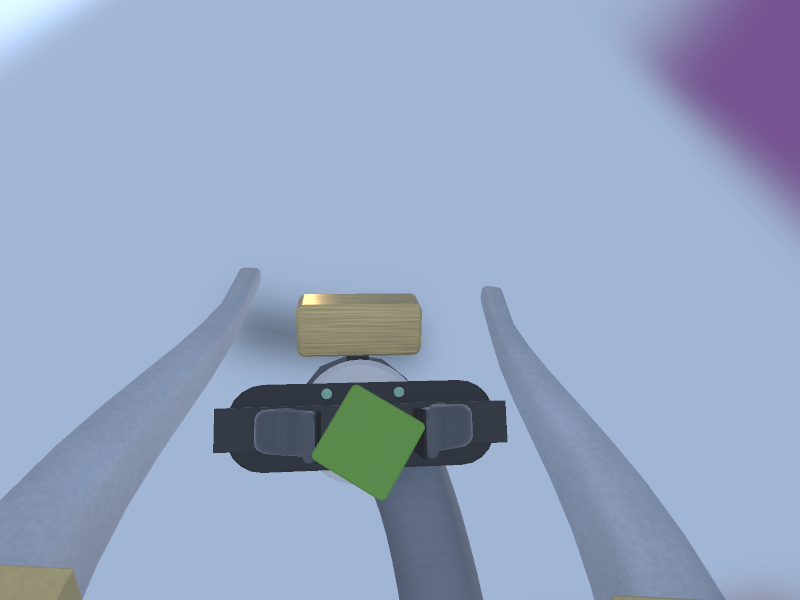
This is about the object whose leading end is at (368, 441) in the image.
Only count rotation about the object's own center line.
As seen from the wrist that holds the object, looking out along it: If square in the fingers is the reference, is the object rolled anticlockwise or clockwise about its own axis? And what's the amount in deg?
anticlockwise, 32 degrees
